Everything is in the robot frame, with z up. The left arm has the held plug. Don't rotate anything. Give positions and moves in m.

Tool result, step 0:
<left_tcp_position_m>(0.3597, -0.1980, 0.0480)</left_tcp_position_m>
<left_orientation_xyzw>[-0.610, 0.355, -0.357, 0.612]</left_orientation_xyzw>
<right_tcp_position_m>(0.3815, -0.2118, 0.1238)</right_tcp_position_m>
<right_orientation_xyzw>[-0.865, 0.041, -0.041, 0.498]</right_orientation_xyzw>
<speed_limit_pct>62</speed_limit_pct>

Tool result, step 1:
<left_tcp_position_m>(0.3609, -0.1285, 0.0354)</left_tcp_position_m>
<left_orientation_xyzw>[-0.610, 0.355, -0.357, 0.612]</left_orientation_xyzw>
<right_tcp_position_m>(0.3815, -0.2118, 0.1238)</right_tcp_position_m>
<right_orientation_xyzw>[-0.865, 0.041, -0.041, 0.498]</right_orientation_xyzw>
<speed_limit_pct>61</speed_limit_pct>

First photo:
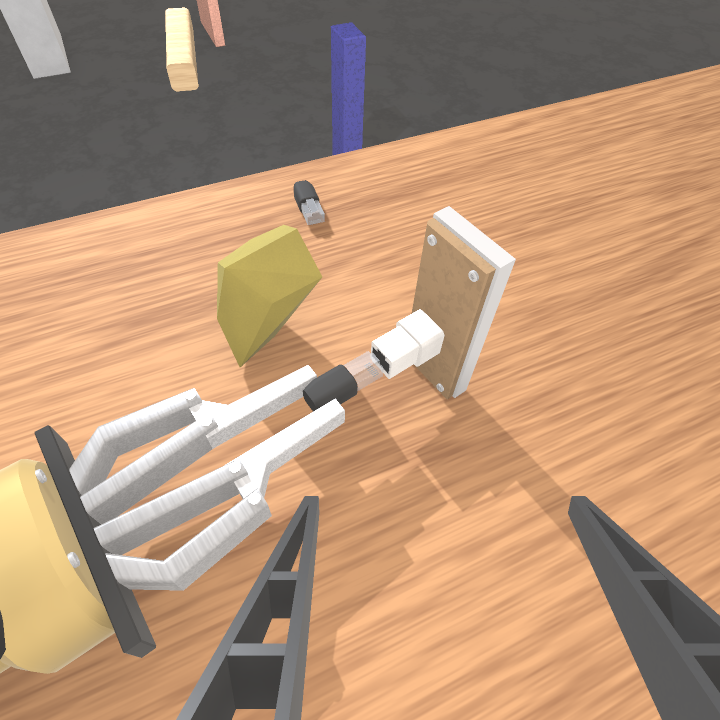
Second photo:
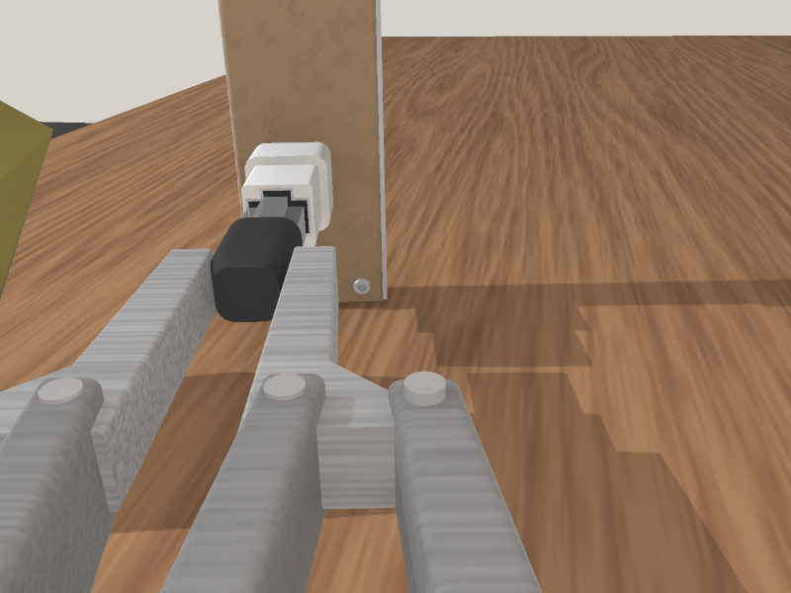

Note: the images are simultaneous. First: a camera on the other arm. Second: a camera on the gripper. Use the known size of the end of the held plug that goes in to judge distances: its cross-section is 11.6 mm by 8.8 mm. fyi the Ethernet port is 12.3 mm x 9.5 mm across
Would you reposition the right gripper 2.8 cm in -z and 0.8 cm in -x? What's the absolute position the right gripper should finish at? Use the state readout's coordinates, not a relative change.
(0.3735, -0.2118, 0.0958)

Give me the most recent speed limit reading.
61%
